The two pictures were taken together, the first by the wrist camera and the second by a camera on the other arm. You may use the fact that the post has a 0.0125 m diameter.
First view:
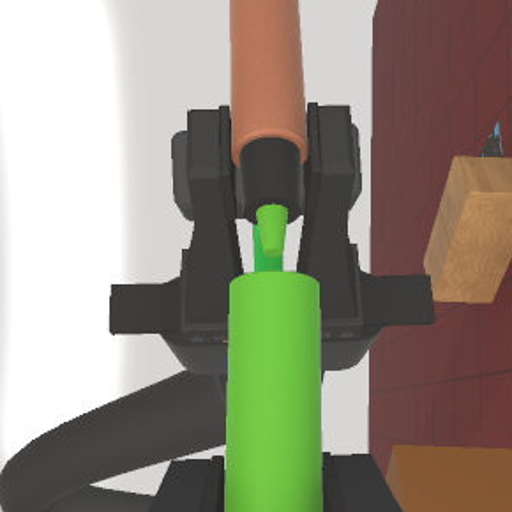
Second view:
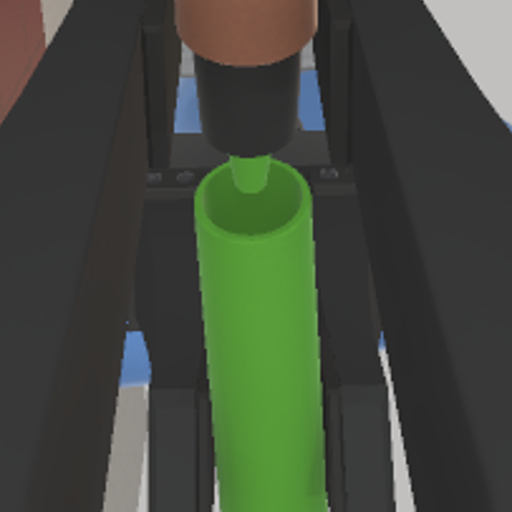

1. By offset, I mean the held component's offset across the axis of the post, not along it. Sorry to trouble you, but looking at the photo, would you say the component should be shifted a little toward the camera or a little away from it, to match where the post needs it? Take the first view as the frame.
away
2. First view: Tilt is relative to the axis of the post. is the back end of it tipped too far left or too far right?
left
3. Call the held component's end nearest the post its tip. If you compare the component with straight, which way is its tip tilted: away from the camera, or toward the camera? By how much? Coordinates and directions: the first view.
Toward the camera, 5 degrees
